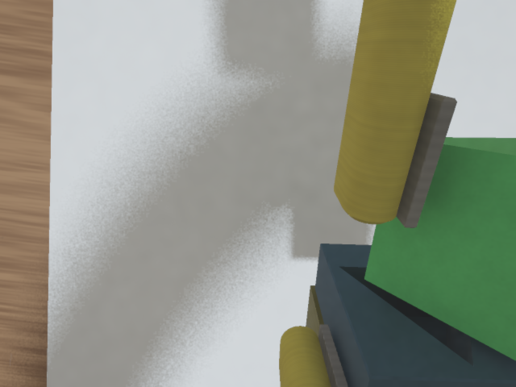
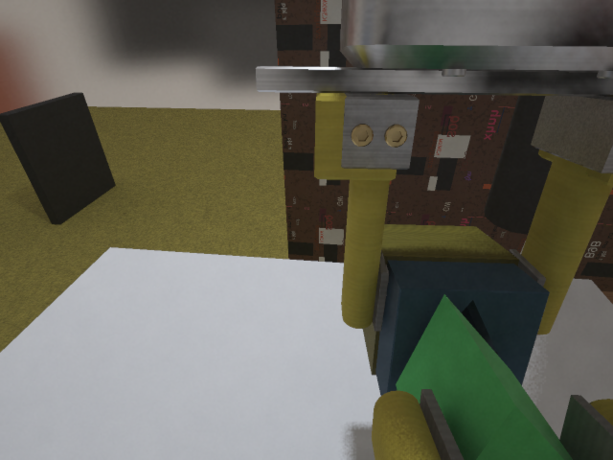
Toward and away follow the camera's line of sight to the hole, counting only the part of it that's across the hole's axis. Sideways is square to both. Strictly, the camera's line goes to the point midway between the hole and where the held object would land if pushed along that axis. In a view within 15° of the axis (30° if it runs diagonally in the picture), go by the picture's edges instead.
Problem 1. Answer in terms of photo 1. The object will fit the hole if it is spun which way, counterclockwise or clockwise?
clockwise
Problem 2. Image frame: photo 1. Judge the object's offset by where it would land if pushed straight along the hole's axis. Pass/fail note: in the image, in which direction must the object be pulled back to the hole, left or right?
Left
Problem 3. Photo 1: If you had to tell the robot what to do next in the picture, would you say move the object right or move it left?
I'd say move it left.
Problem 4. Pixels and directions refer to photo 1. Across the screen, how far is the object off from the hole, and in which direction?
6.7 mm to the right
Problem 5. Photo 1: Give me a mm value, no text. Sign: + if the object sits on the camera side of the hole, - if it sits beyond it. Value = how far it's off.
0.6
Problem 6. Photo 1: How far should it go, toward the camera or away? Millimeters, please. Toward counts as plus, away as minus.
-0.6 mm
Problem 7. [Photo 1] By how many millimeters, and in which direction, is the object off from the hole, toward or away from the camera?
0.6 mm toward the camera
